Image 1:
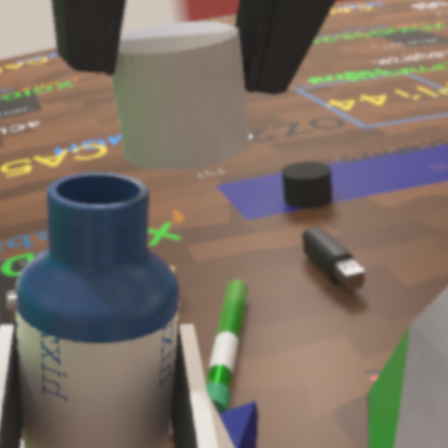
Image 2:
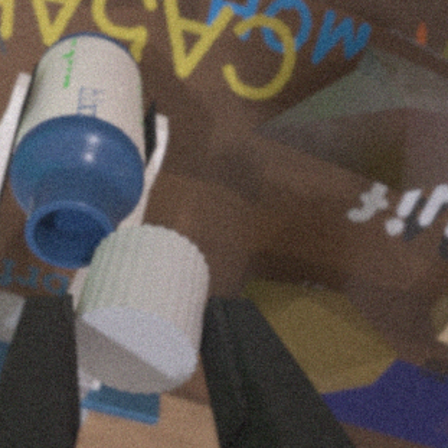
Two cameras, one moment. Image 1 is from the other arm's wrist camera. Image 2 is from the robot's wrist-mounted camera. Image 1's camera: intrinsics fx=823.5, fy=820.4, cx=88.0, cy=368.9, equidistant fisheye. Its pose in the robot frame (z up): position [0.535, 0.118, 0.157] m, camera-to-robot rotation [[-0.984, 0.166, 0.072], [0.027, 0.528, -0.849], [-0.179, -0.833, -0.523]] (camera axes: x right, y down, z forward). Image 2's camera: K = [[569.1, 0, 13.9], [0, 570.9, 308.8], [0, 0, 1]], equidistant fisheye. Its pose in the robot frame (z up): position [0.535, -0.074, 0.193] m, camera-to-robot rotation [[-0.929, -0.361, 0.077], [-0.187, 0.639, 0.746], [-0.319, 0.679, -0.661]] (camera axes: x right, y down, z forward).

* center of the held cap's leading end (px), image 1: (187, 146)
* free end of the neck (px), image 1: (98, 189)
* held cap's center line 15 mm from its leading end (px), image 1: (175, 58)
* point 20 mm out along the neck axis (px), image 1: (98, 68)
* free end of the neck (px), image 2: (69, 237)
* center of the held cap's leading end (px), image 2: (150, 271)
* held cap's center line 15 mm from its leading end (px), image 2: (135, 335)
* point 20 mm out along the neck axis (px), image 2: (58, 322)
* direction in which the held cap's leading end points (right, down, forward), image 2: [0.32, -0.71, 0.62]
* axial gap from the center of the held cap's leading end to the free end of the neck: 6.4 mm
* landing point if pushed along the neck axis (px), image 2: (150, 246)
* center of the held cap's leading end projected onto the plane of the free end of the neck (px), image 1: (185, 183)
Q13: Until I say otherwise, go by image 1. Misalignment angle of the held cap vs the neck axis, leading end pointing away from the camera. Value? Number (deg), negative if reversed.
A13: +2
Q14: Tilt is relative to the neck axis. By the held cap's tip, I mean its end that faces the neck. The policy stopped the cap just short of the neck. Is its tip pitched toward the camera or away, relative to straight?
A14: Its tip is pitched away from the camera.
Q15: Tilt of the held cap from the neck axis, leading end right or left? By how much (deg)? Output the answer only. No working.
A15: right, 10 degrees
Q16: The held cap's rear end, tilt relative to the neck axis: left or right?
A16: left
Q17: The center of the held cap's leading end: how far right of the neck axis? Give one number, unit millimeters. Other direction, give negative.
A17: +14.2
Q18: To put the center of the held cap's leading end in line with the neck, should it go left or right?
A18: left
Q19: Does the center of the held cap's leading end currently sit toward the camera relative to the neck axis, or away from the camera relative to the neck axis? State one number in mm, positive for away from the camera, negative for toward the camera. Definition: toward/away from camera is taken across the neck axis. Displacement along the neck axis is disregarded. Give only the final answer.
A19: +4.3
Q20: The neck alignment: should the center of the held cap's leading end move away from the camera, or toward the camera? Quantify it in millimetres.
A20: toward, 4.3 mm
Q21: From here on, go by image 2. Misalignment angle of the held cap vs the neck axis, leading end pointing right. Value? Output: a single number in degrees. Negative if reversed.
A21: +10
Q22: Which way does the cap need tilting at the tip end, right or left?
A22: Left
